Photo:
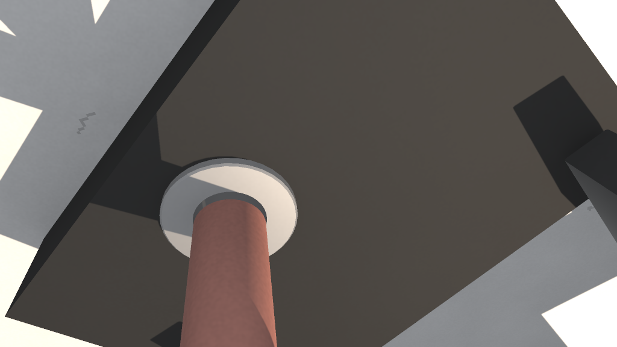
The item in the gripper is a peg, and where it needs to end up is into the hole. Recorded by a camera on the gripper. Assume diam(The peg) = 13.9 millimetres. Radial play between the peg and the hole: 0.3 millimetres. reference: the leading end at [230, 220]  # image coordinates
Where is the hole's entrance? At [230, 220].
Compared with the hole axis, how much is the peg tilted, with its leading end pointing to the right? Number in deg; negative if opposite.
0
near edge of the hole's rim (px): [230, 191]
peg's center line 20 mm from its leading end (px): [229, 303]
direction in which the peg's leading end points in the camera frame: [-0.13, -0.58, 0.81]

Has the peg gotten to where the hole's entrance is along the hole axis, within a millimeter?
yes
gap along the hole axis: 0 mm
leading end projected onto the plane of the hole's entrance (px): [230, 219]
